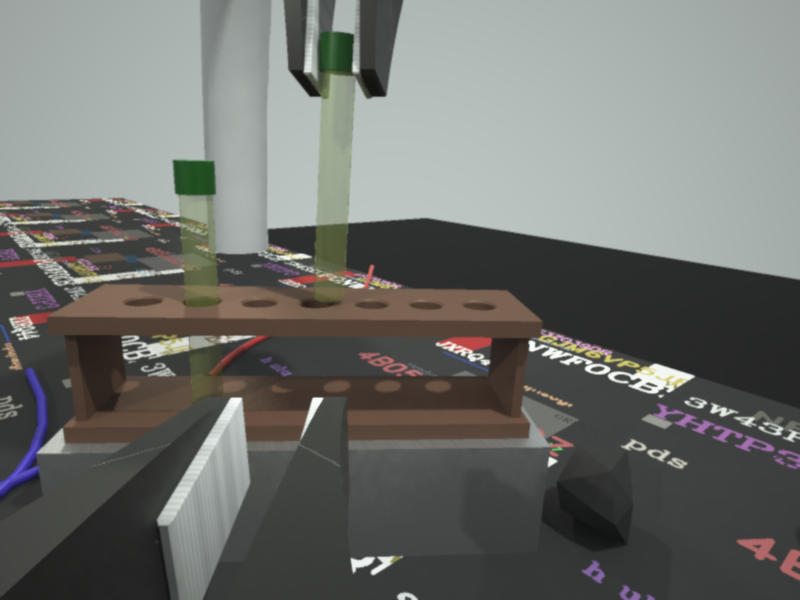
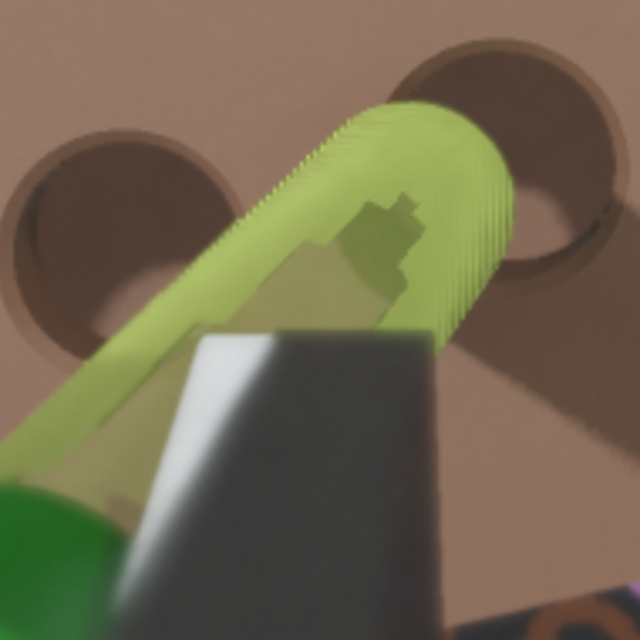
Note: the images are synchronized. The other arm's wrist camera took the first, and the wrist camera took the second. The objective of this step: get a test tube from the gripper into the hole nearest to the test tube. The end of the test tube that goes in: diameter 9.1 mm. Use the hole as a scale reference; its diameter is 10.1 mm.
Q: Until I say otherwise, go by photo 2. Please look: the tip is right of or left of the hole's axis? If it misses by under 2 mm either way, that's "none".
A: Left

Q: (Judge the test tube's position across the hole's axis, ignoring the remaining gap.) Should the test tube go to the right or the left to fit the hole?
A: It should go to the right.

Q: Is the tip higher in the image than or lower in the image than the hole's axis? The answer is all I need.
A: Lower

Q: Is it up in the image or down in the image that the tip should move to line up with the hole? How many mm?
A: 1.3 mm up

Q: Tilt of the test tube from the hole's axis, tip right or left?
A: Right

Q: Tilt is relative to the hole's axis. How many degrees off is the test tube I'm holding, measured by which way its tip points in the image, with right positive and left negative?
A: 2°

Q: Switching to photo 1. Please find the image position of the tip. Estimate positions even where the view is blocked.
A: [328, 298]

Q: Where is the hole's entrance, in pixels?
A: [316, 303]

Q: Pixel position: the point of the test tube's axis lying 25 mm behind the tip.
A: [332, 216]

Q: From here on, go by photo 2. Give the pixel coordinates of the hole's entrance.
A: [498, 168]

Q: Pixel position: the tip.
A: [413, 202]

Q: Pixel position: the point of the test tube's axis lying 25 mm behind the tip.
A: [299, 337]

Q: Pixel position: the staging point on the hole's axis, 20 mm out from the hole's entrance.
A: [444, 265]

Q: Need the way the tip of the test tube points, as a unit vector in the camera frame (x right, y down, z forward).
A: [0.06, -0.04, 1.00]

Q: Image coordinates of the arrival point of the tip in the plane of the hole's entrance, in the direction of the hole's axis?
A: [416, 197]

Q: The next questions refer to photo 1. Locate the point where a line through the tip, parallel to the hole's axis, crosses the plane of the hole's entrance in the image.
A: [328, 302]
